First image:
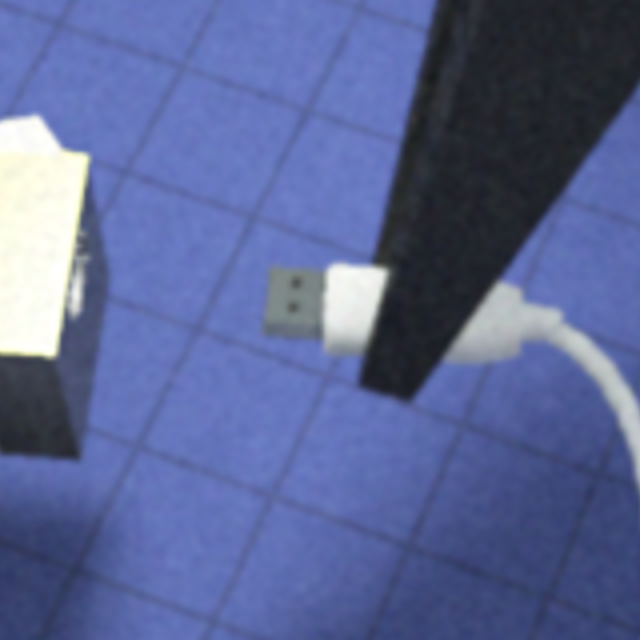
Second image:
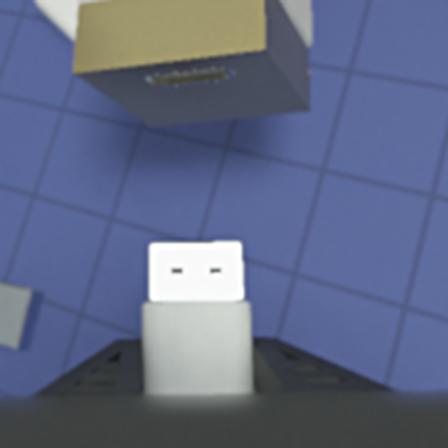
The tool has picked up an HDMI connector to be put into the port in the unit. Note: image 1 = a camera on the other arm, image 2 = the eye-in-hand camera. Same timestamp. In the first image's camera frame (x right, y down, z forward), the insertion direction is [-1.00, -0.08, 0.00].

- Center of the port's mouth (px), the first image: (78, 276)
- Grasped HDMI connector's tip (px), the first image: (265, 305)
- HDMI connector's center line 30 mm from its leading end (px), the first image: (467, 319)
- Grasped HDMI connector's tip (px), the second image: (194, 245)
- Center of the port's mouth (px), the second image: (189, 78)
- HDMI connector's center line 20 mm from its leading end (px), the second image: (198, 375)
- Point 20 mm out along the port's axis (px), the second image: (187, 195)
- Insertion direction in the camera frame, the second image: [0.03, -0.95, 0.30]
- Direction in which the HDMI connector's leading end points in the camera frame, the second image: [-0.01, -0.96, 0.29]
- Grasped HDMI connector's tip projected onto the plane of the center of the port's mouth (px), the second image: (197, 85)
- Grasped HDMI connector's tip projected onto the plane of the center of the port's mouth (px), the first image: (81, 290)
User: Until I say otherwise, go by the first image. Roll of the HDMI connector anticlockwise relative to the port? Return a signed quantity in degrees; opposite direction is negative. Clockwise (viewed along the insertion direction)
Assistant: -24
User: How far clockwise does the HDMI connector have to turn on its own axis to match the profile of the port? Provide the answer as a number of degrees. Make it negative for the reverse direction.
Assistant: -24
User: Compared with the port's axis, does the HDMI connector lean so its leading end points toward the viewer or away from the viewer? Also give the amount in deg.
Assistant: Toward, 2 deg
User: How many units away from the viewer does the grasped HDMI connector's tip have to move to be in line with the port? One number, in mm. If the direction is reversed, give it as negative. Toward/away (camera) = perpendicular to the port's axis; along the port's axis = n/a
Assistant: -3.1
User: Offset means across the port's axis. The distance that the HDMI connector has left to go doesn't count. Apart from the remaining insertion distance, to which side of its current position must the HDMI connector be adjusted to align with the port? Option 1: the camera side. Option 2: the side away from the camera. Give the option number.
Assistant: 1
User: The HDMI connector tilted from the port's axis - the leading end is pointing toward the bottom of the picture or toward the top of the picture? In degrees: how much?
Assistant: Down, 1 deg
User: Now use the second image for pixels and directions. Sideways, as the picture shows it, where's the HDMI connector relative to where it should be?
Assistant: Too far right
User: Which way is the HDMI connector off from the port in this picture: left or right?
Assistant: right
